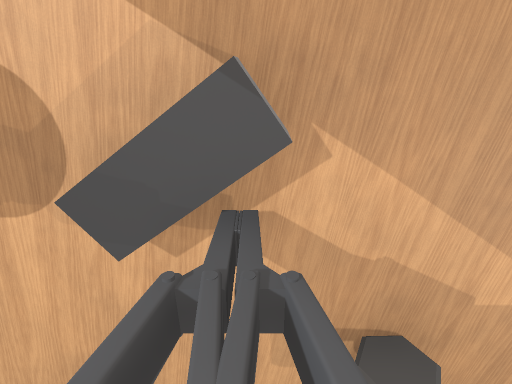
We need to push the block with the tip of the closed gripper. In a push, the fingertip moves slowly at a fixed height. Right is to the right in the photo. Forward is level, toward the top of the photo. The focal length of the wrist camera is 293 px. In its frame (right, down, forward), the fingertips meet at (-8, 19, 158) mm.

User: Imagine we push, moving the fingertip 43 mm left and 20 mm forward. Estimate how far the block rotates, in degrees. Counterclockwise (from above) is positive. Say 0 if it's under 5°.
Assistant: -28
